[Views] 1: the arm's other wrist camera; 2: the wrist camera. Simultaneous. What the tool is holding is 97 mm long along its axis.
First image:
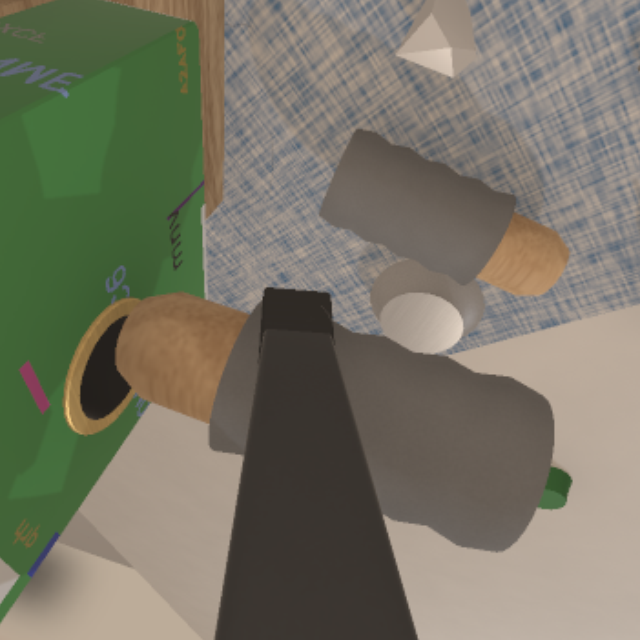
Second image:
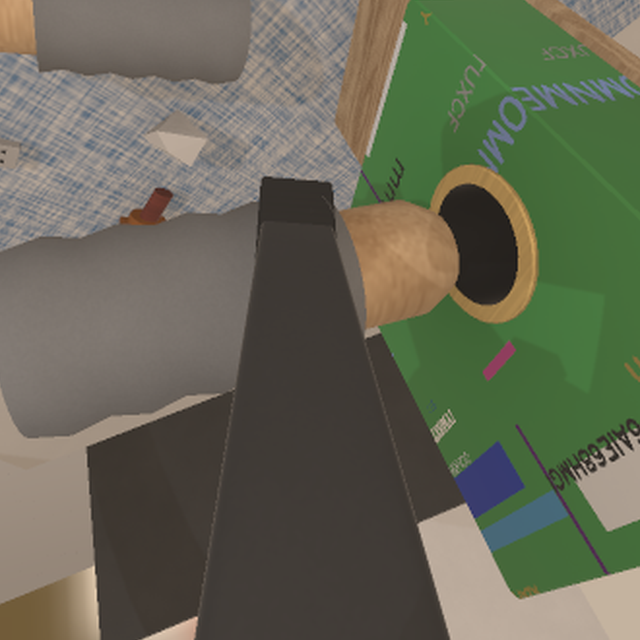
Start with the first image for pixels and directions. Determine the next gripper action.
Shift the held insert 9.7 mm toward the bottom of the picture and 3.8 mm to the far side. Then guide it straight in.
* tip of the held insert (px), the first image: [140, 336]
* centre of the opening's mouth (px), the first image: [116, 367]
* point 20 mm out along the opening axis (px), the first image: [183, 391]
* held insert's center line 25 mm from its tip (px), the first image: [227, 367]
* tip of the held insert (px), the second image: [432, 251]
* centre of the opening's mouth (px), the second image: [472, 244]
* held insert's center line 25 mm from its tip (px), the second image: [344, 271]
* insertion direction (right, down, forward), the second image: [0.94, -0.17, 0.29]
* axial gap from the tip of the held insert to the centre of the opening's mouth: 4.9 mm
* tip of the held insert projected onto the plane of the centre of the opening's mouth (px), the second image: [448, 248]
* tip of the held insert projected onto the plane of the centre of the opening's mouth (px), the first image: [123, 330]
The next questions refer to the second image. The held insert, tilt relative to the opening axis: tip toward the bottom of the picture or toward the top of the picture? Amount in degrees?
0°
